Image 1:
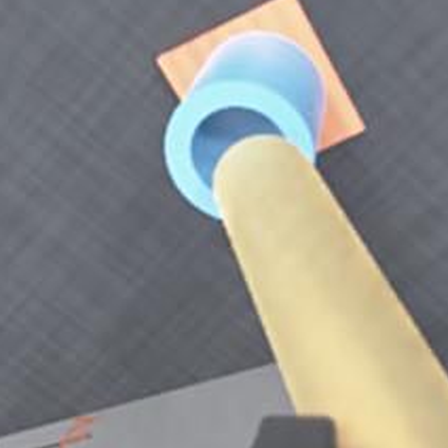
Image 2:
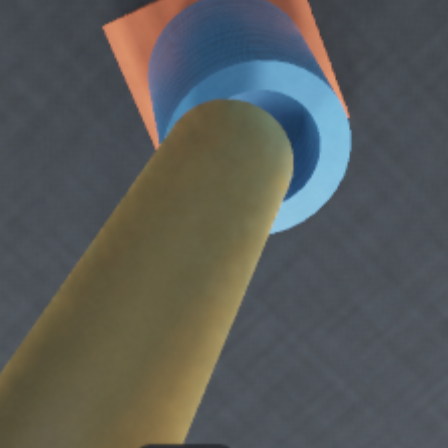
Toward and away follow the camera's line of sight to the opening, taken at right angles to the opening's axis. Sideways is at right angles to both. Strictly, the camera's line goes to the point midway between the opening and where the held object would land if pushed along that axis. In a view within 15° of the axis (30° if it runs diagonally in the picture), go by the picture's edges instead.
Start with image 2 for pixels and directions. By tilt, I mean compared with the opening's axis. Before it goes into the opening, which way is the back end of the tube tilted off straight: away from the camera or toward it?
The back end is tilted 7° toward the camera.

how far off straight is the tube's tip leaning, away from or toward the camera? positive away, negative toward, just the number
+7°

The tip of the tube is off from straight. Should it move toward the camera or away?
toward

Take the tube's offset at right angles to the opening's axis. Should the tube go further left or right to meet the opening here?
right

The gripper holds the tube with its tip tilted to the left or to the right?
The tip is tilted to the right.

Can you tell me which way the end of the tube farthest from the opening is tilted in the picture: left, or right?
Left

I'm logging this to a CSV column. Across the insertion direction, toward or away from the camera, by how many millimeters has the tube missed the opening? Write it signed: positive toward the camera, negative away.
4

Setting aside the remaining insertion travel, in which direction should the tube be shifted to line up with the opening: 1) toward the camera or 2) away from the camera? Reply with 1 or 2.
2

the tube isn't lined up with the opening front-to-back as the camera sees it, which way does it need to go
back, away from the camera
